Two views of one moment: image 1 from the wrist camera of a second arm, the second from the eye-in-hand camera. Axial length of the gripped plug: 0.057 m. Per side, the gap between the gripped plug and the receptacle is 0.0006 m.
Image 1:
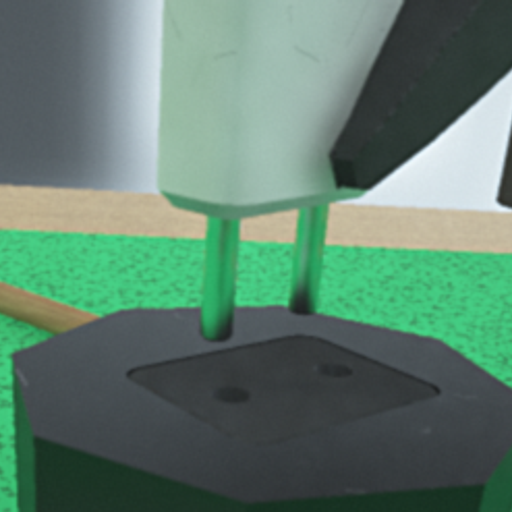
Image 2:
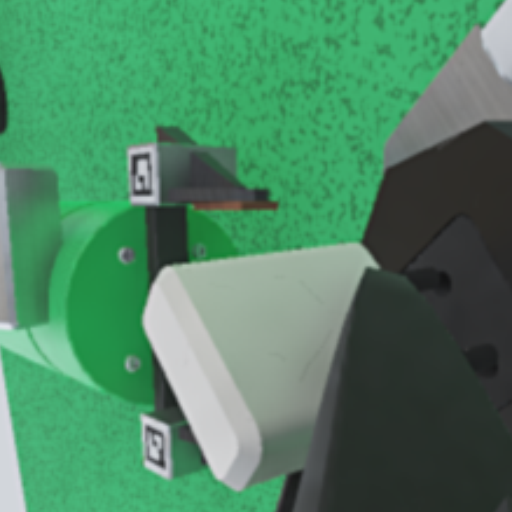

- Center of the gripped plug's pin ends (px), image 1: [261, 324]
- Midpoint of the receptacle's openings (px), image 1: [284, 381]
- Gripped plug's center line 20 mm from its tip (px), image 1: [274, 174]
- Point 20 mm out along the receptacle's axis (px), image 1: [299, 234]
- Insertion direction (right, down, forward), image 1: [-0.06, 0.88, 0.47]
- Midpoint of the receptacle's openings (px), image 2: [463, 323]
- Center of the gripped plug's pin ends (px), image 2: [461, 315]
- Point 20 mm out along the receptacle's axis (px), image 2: [388, 341]
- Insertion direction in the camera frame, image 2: [0.81, -0.17, 0.57]
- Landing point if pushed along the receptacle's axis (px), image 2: [483, 309]
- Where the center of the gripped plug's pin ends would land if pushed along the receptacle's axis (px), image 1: [257, 367]
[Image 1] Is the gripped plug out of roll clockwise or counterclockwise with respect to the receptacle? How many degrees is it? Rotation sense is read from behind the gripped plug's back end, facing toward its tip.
10 degrees counterclockwise
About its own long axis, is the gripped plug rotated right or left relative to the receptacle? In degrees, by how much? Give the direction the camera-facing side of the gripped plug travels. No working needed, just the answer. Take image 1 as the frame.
10 degrees right
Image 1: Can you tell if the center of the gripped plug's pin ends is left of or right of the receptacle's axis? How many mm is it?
4.0 mm left
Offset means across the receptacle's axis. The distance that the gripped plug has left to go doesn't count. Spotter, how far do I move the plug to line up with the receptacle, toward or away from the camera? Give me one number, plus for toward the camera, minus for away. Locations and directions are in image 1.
+4.8 mm
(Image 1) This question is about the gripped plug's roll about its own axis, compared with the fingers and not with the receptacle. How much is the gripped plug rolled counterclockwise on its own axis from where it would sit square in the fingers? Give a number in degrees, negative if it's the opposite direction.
-10
